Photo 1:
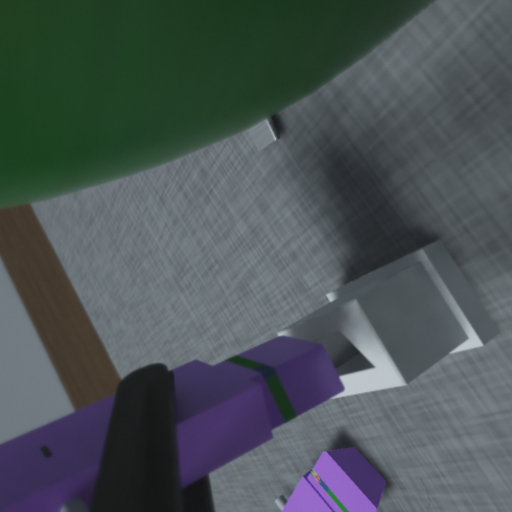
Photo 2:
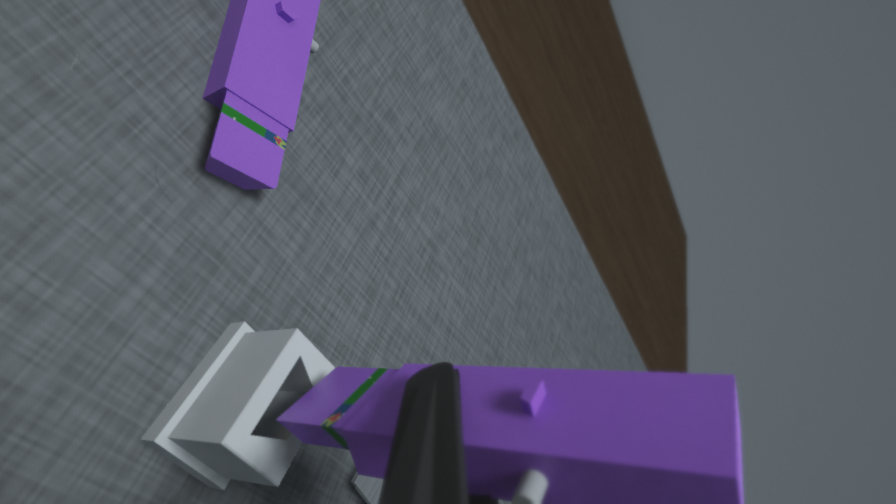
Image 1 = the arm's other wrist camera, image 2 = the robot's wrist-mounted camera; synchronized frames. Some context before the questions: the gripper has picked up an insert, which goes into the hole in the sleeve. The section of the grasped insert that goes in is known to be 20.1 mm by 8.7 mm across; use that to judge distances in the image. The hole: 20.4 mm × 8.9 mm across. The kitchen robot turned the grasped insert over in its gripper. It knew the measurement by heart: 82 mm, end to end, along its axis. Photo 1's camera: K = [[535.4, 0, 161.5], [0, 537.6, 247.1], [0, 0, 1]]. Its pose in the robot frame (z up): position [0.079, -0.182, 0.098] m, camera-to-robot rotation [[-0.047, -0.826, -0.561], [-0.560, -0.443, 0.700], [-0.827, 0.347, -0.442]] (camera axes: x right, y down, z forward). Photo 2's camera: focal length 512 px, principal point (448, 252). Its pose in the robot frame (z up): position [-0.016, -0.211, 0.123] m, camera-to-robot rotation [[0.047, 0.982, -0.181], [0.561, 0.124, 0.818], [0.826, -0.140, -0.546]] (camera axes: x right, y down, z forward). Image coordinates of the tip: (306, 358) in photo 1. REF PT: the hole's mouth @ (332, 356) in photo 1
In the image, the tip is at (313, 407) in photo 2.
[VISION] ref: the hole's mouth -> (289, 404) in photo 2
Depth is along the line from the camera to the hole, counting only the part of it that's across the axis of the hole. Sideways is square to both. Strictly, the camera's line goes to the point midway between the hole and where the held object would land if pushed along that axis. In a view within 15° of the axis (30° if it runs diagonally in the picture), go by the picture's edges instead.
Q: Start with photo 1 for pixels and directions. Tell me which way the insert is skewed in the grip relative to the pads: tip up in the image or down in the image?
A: Down

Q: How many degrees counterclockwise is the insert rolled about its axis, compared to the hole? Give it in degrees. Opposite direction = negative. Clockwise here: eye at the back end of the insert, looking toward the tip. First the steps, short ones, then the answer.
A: Across its tip, its midline runs from (302, 339) to (310, 377)
Matched to the hole, that would run from (297, 339) to (315, 377)
So it's rolled about 22° clockwise
Answer: -22

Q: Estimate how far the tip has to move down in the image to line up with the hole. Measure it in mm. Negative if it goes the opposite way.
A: +2.3

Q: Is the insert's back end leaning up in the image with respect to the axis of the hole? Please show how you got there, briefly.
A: Tip at (306, 358)
50 mm back along its center line: (83, 466)
If it were straight, that would be at (94, 490)
The difference has a component of 26.2 px up in the image
At about 6.28 px/mm, that's 26.2 / 6.28 = 4.2 mm
Its back end leans asin(4.2 / 50) = 5° that way, so its tip points down in the image
Answer: Yes

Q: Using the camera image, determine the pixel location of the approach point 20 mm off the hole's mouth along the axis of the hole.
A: (261, 401)

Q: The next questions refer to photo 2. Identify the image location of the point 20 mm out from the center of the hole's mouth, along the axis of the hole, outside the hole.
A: (353, 406)

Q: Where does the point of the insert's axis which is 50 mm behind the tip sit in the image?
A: (524, 428)

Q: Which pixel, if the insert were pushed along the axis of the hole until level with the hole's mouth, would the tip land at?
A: (296, 407)

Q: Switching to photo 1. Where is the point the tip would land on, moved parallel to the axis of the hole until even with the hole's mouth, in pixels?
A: (325, 347)

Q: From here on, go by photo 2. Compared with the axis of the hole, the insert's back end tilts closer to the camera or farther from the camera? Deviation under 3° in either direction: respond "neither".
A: Farther

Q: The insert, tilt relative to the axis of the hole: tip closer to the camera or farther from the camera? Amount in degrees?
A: Closer, 4°
